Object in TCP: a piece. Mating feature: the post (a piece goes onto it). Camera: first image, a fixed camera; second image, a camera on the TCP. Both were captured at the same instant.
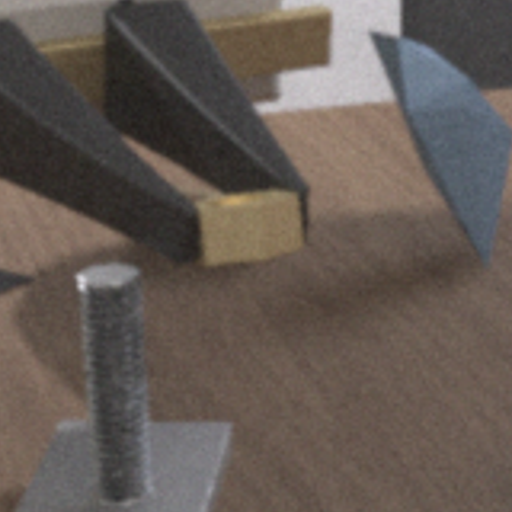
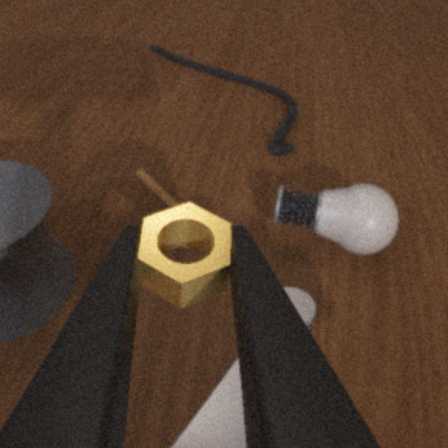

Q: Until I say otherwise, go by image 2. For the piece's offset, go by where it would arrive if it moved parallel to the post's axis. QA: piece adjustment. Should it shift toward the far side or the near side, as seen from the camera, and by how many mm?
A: Near side, 6 mm
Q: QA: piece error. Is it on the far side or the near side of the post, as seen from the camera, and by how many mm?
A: Far side, 6 mm
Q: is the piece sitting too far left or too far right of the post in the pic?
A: too far left
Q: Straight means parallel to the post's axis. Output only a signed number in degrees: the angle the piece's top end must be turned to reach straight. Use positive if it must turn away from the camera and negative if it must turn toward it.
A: 11
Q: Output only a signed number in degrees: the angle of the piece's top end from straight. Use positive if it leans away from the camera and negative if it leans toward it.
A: -11
